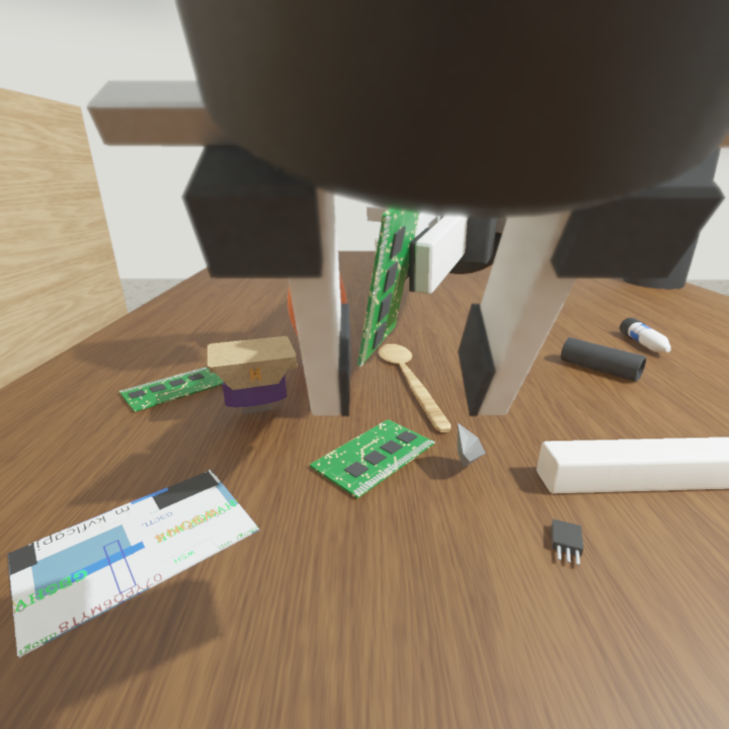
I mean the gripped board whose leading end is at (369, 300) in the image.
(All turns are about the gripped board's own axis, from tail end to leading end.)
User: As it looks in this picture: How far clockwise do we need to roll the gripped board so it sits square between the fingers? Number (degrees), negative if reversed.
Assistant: -13
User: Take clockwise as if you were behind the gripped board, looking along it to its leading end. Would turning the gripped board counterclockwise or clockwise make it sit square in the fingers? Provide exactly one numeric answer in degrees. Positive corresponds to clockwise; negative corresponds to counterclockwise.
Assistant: 13
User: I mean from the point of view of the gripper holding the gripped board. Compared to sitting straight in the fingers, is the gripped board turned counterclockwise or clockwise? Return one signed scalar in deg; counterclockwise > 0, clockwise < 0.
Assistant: 13
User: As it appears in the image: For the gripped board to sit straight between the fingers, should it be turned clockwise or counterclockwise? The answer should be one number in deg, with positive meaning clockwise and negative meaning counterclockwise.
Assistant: -13
